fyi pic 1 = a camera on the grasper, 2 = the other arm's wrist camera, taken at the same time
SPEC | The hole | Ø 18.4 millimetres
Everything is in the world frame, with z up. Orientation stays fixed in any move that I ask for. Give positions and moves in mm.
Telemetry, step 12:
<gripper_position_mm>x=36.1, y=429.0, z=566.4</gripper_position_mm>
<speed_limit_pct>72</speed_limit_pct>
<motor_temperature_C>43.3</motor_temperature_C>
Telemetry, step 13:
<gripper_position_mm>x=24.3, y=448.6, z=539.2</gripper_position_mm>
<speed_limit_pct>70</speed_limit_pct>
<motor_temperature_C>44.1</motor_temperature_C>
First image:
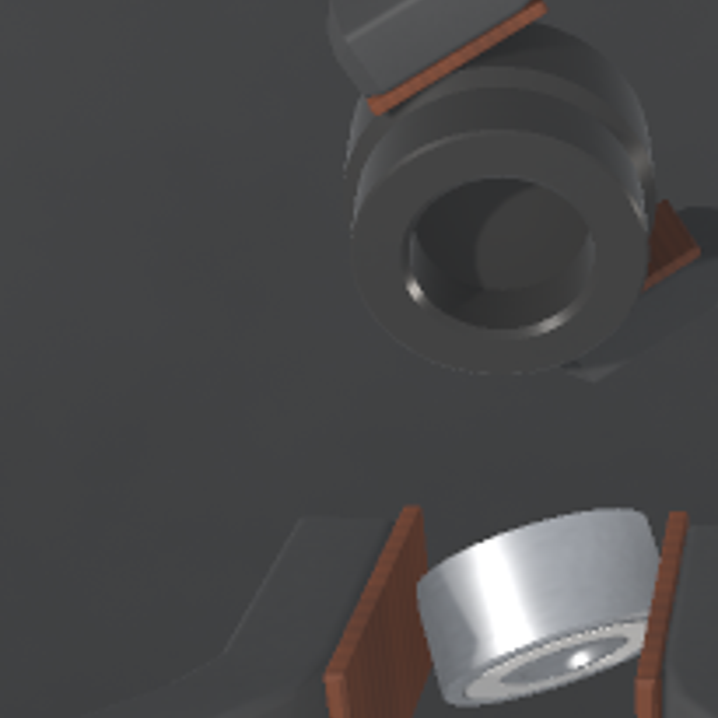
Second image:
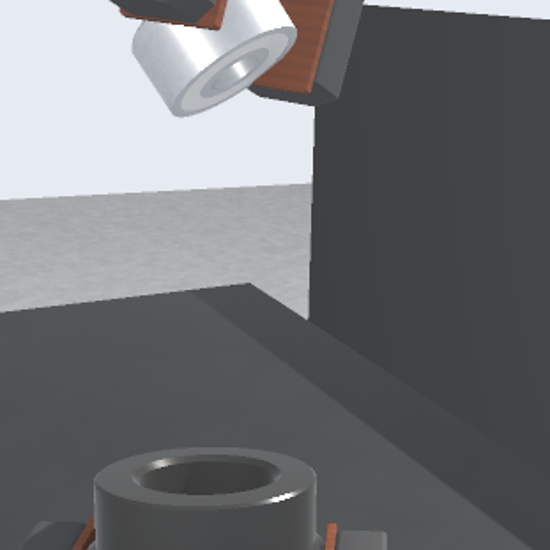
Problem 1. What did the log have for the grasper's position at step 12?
x=36.1, y=429.0, z=566.4
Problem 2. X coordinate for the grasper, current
24.3
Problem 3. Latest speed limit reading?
70%
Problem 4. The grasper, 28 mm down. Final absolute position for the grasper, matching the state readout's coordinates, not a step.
x=24.3, y=448.6, z=511.2
